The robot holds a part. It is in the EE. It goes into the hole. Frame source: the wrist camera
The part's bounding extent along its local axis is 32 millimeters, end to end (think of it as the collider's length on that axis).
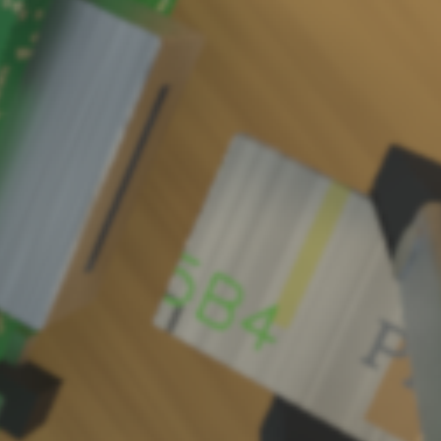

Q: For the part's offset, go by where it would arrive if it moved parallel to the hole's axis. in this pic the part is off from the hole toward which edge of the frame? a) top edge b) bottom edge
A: b
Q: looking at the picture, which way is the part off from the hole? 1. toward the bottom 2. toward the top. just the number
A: 1
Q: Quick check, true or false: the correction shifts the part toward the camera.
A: False
